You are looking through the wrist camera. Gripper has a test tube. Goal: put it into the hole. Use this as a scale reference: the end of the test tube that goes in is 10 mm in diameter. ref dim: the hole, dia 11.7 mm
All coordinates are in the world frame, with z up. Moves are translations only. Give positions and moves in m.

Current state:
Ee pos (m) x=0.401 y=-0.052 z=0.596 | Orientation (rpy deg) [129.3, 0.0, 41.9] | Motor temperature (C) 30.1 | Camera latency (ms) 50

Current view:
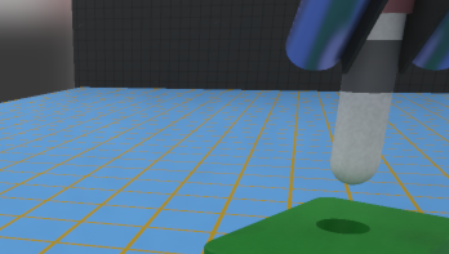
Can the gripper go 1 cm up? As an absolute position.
x=0.401 y=-0.052 z=0.606

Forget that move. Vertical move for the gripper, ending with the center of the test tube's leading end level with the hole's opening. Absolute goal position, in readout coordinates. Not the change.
x=0.401 y=-0.052 z=0.586

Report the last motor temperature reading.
30.1 C
